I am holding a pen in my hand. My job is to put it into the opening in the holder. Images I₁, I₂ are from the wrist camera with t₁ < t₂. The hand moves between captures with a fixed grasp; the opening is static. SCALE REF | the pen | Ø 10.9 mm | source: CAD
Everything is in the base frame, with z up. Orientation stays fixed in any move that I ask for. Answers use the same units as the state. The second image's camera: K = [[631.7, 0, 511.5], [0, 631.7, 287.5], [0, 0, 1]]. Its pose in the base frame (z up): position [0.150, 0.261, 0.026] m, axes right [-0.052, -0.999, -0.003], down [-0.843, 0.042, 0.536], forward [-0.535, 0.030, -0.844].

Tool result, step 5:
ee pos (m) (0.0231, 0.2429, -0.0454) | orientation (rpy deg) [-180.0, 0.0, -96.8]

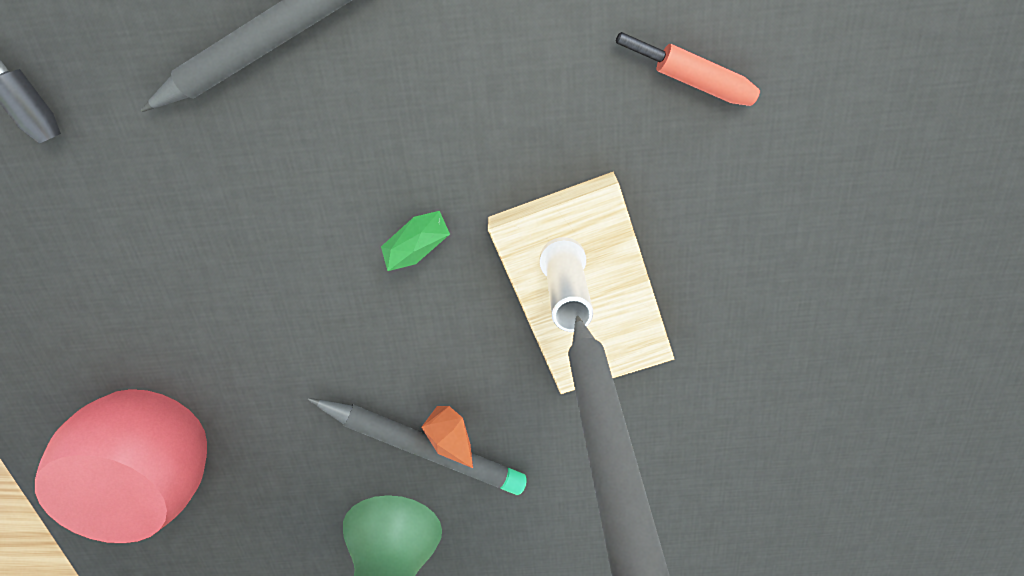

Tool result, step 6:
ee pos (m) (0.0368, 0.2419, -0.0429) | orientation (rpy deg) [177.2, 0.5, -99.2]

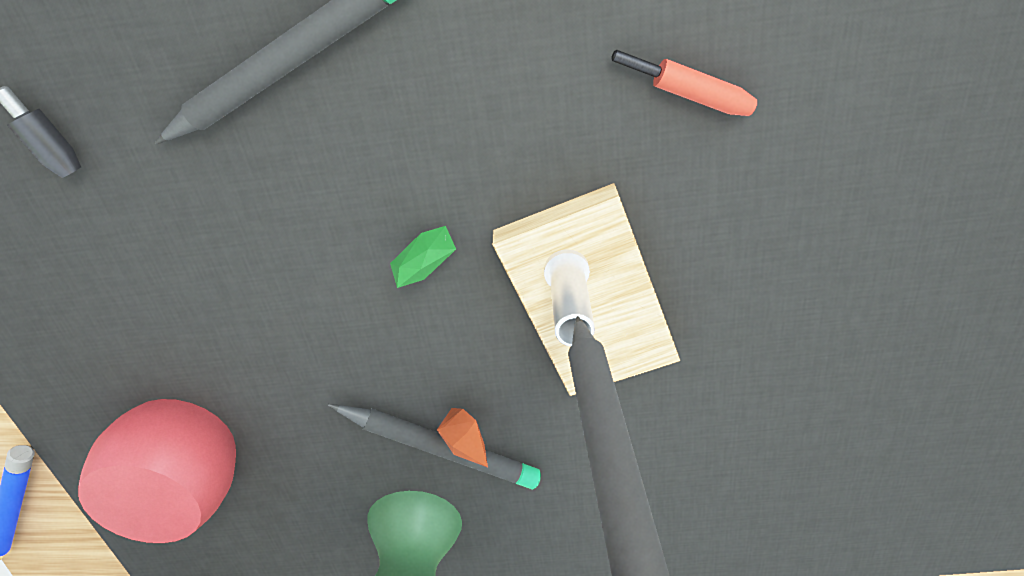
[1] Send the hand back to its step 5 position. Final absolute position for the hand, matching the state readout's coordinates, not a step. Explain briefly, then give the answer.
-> Now at (0.0368, 0.2419, -0.0429)
Move by (-0.0137, 0.0010, -0.0025)
x: 0.0368 - 0.0137 = 0.0231
y: 0.2419 + 0.0010 = 0.2429
z: -0.0429 - 0.0025 = -0.0454
Answer: (0.0231, 0.2429, -0.0454)
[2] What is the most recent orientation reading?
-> [177.2, 0.5, -99.2]
